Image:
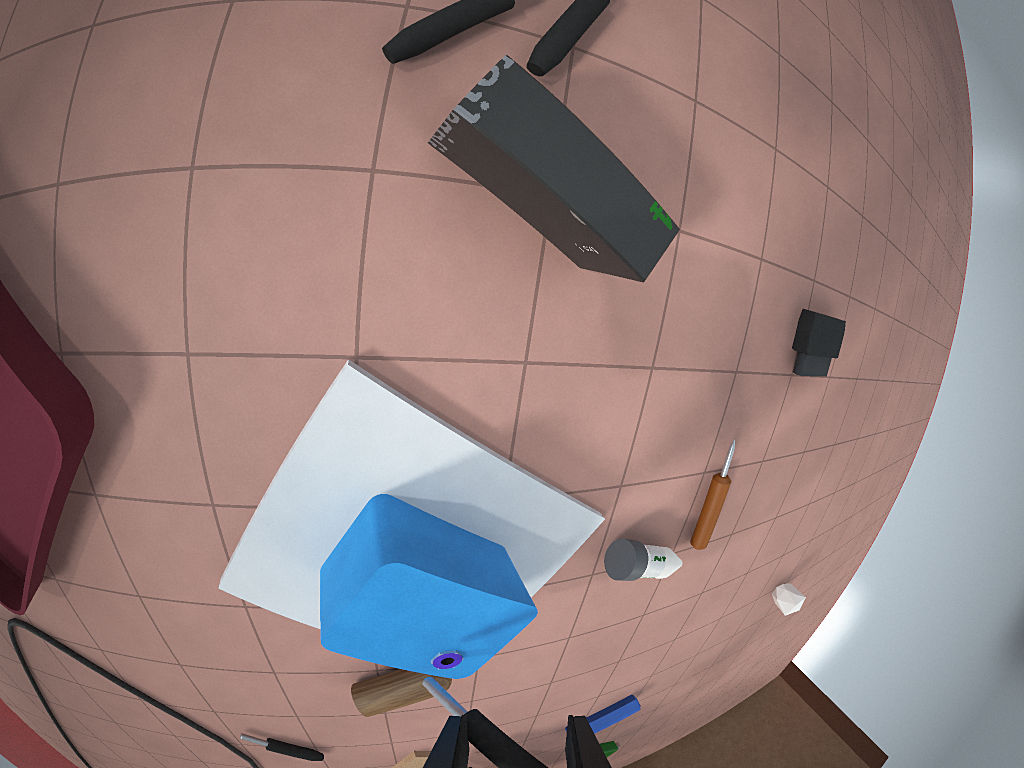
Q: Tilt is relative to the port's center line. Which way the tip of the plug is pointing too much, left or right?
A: It points too much to the left.
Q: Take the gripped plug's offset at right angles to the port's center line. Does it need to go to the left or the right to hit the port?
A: right
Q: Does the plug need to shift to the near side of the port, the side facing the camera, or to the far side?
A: far
